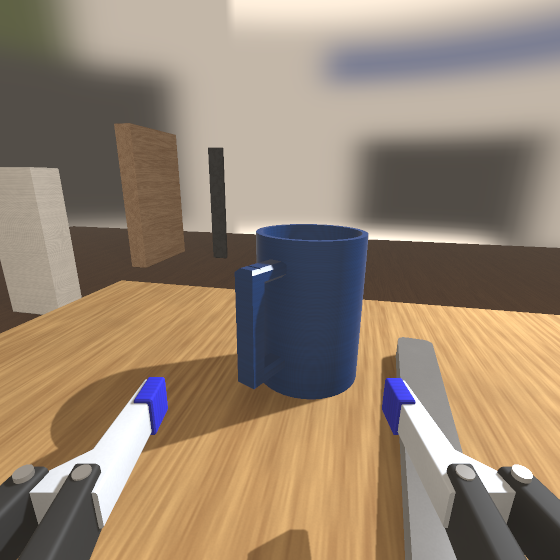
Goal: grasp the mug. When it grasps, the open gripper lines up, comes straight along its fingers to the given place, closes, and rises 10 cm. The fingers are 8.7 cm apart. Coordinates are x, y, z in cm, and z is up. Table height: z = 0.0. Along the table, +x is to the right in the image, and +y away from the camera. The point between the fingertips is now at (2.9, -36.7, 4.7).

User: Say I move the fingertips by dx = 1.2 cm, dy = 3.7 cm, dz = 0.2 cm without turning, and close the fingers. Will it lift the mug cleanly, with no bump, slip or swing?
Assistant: No
